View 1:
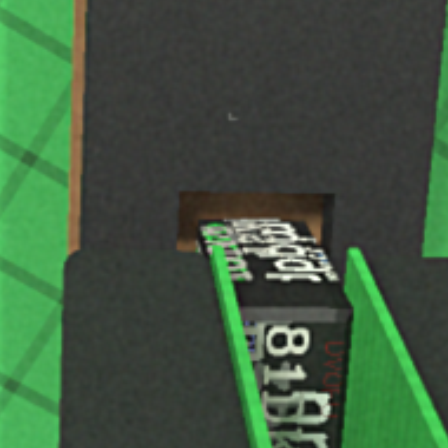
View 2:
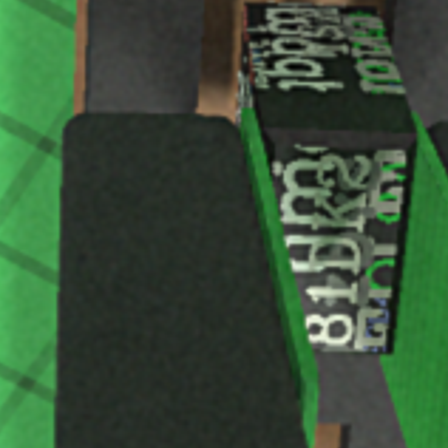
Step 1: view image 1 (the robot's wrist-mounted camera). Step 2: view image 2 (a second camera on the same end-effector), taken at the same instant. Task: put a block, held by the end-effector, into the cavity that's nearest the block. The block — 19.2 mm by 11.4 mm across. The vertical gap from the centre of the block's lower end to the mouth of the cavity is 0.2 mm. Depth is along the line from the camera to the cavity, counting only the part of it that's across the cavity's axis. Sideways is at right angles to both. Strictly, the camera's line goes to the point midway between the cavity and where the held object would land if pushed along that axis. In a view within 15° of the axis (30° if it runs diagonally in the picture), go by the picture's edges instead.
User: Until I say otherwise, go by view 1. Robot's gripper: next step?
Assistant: It's lined up and straight, so guide it straight in.

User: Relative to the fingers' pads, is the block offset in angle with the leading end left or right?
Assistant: left
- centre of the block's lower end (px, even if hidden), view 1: (244, 300)
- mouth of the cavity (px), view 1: (250, 299)
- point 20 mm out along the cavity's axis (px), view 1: (281, 381)
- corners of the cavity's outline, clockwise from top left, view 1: (179, 191), (335, 193), (318, 403), (169, 401)
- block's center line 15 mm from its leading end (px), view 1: (267, 360)
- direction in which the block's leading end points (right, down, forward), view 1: [-0.05, -0.27, 0.96]
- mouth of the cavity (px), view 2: (292, 97)
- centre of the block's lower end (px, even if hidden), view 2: (300, 98)
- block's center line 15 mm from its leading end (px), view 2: (317, 182)
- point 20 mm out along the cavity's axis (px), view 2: (315, 213)
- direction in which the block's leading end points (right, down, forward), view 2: [0.02, -0.37, 0.93]
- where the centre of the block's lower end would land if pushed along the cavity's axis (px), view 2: (300, 97)
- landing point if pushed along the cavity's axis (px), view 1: (244, 299)
